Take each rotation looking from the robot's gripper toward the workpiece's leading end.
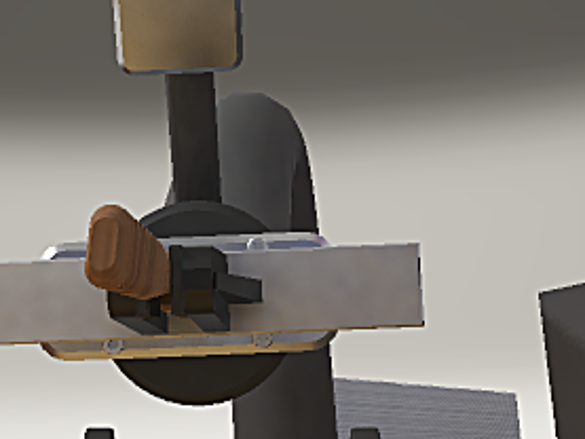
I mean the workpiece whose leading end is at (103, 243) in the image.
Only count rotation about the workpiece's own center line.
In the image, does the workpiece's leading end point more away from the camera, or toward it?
Toward
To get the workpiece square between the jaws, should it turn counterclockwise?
No
